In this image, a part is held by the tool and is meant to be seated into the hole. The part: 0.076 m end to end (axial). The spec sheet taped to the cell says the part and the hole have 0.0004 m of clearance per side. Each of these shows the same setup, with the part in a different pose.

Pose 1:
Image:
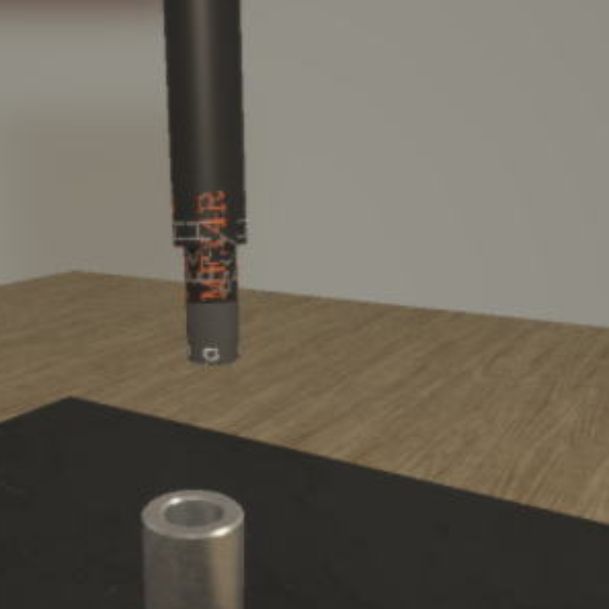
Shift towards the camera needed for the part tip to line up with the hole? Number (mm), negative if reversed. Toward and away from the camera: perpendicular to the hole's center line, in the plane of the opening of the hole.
8.7

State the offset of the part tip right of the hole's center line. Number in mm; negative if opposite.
3.1

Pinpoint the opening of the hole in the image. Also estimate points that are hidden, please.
[192, 510]

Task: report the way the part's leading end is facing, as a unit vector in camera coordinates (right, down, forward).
[0.04, 0.98, 0.18]

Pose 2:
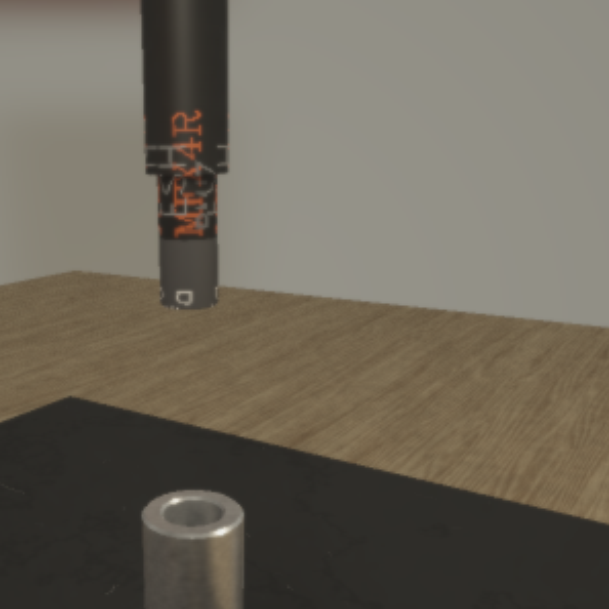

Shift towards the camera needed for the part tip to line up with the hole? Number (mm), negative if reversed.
0.0

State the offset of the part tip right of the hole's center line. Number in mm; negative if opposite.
0.0

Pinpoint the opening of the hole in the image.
[192, 510]

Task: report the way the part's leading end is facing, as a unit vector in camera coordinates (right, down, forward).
[0.02, 0.97, 0.25]

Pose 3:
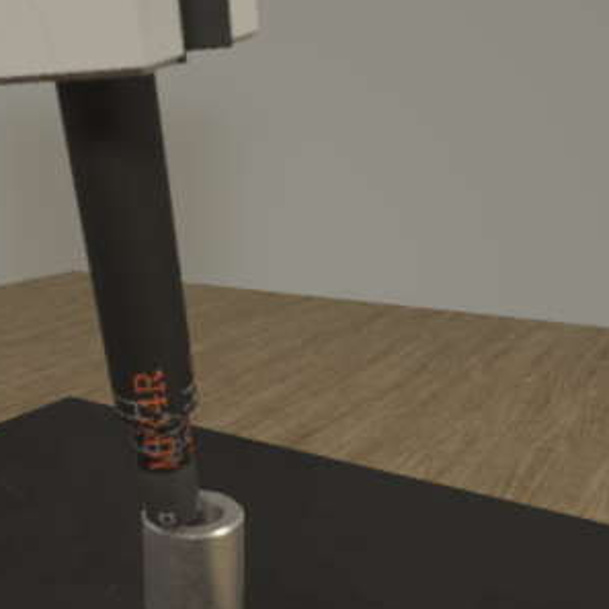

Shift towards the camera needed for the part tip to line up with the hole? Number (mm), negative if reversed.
-3.3

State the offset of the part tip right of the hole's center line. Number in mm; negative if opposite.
-2.5

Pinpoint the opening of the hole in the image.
[192, 510]

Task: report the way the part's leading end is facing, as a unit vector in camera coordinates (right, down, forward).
[0.12, 0.90, 0.43]

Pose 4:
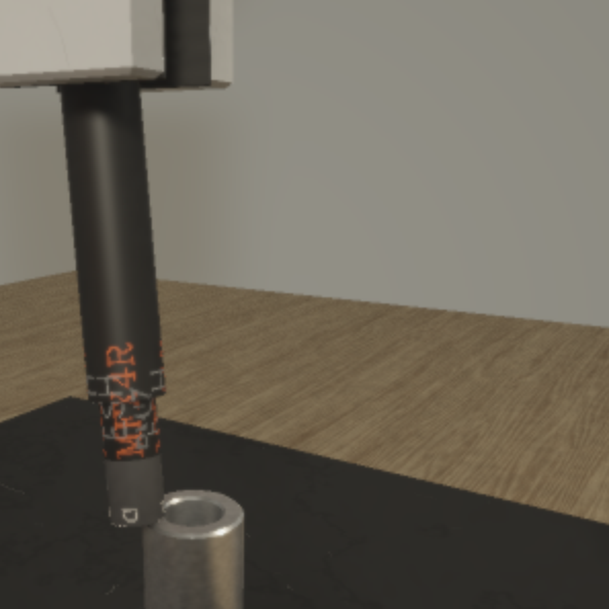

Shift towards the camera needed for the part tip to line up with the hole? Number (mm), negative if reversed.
-3.4

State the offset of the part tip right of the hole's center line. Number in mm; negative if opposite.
-7.0

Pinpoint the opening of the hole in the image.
[192, 510]

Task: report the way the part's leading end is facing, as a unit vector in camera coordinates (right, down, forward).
[0.08, 0.99, 0.06]

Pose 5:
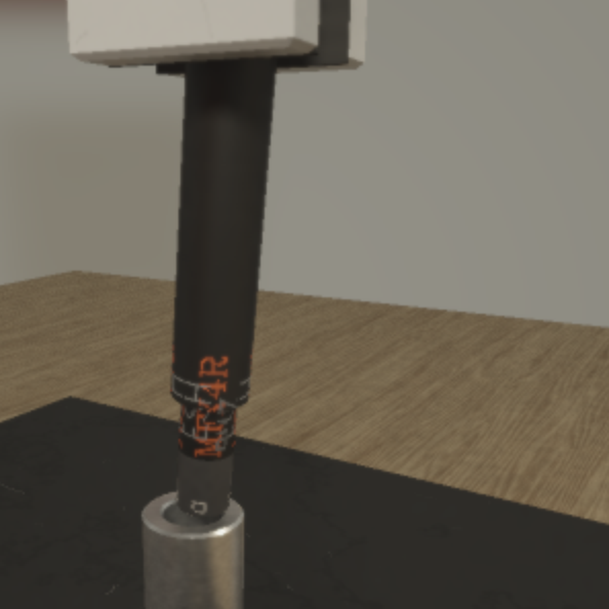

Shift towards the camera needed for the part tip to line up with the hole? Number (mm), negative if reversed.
-0.1

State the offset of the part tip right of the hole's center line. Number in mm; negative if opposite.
1.3

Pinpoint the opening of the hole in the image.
[192, 510]

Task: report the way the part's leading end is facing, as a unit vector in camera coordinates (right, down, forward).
[-0.05, 0.94, 0.34]
